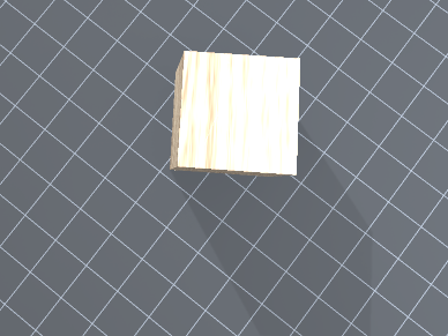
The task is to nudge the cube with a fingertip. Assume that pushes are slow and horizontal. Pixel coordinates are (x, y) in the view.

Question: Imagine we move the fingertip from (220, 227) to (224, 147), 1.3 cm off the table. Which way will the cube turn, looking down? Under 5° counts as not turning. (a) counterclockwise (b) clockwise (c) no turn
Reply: c
